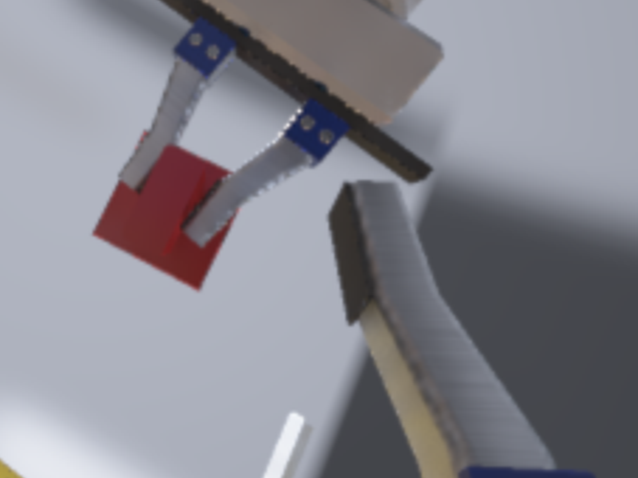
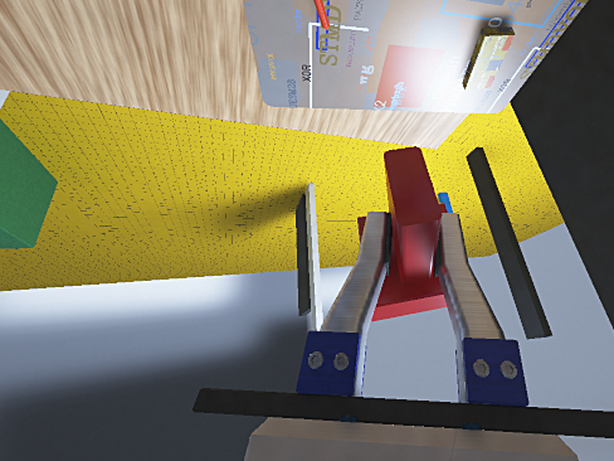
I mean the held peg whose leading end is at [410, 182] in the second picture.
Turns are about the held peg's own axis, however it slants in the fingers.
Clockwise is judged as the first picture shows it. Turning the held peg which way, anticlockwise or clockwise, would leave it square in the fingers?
Clockwise
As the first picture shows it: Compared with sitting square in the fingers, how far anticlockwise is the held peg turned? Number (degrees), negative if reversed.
13
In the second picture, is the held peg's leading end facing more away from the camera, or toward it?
Toward
